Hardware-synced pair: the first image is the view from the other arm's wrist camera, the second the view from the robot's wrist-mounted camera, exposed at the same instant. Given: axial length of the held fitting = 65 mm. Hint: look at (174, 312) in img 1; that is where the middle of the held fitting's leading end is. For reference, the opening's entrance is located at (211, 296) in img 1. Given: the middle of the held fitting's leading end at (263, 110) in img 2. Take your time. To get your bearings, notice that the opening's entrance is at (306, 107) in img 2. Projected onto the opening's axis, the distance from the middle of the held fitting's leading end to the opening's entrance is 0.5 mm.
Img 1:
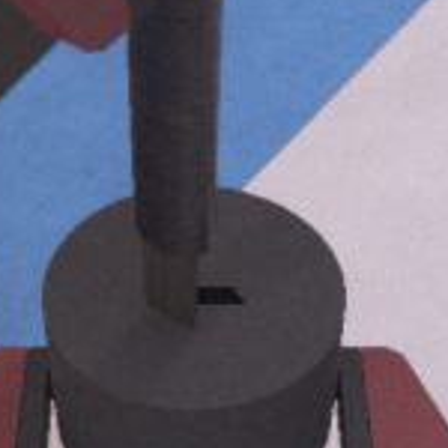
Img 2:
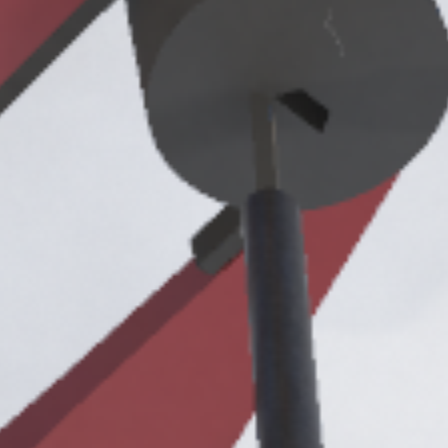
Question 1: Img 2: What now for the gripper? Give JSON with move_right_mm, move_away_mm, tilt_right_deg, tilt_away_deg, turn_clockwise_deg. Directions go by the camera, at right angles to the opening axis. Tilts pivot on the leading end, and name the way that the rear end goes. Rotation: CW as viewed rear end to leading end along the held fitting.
{"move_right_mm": 3.4, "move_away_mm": 1.4, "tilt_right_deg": 8, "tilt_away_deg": -5, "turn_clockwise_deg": -33}
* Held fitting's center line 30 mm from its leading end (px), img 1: (173, 54)
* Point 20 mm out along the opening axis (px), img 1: (213, 107)
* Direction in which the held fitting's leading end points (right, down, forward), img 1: [-0.01, 0.59, 0.81]
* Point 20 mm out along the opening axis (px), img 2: (357, 278)
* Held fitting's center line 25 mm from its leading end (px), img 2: (283, 361)
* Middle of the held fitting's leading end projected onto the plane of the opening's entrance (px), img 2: (262, 106)
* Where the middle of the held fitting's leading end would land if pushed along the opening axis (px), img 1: (174, 316)
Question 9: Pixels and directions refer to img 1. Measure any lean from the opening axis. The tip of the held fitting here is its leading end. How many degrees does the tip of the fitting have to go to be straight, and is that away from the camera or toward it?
9°, toward the camera
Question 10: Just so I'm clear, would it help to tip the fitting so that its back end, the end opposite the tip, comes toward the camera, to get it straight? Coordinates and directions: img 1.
No
